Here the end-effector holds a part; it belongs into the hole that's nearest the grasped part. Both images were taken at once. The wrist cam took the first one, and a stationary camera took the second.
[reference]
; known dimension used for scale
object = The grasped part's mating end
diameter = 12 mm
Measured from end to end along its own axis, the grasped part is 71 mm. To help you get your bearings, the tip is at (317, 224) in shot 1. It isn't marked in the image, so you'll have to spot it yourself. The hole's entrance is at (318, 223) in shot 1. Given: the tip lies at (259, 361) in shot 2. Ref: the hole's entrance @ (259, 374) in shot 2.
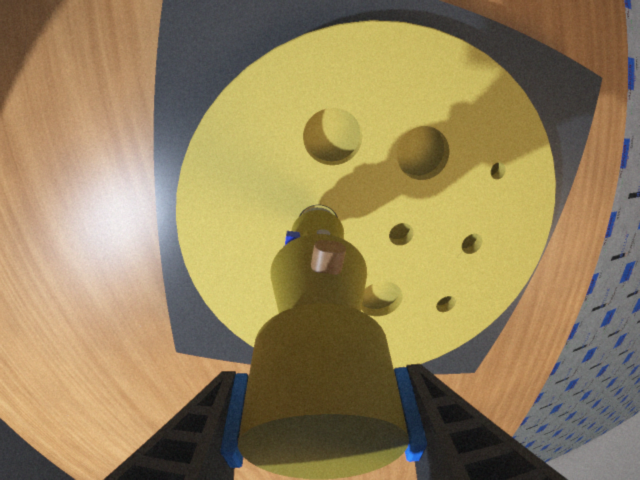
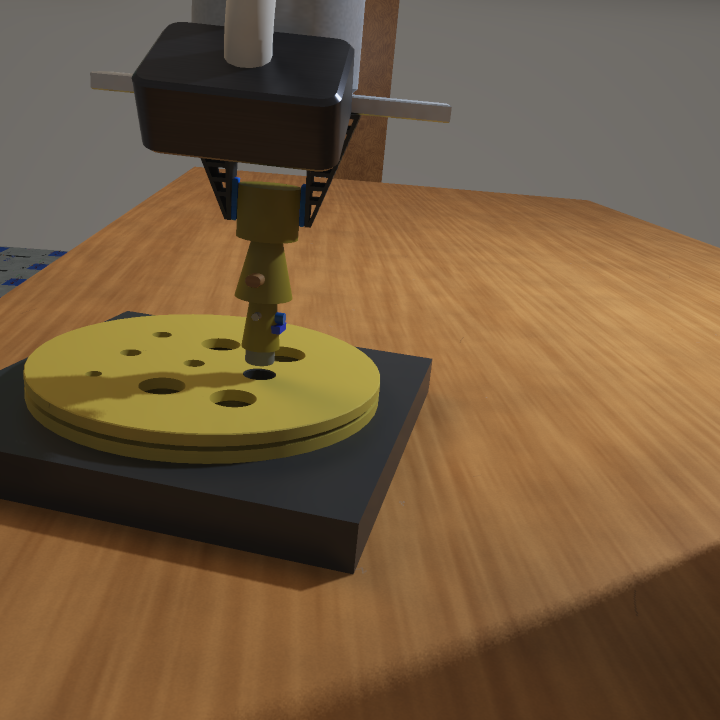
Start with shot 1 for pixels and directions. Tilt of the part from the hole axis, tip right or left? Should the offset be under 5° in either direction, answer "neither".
neither

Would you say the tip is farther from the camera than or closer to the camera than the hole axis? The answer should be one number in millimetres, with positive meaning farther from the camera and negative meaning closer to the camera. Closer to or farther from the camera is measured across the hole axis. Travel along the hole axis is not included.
-3.2

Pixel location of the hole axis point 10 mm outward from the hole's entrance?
(318, 238)

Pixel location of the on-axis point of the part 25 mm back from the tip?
(318, 270)

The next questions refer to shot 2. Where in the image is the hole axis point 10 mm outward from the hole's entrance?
(260, 351)

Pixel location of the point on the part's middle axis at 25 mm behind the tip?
(263, 302)

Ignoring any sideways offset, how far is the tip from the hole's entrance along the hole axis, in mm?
6.7 mm

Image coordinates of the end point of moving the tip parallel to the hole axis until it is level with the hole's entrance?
(258, 376)

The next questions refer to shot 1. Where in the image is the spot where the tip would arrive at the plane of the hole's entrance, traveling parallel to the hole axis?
(316, 214)

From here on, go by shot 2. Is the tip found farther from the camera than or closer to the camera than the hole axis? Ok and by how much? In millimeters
3.2 mm closer

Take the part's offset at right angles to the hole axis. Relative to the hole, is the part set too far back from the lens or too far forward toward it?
Too far forward toward the lens, 3.2 mm.
